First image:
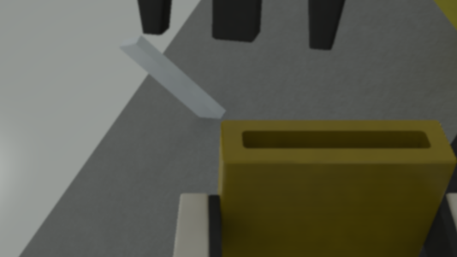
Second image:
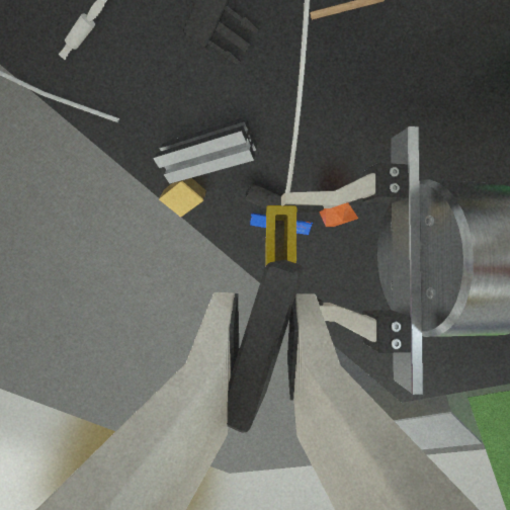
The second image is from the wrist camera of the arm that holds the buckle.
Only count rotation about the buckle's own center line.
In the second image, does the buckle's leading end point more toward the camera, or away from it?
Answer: away
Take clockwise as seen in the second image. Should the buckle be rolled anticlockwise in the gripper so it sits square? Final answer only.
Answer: yes
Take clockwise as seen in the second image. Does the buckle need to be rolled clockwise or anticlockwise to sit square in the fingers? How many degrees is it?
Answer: anticlockwise, 17°
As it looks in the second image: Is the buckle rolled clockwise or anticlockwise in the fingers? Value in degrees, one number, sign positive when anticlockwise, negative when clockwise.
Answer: -17
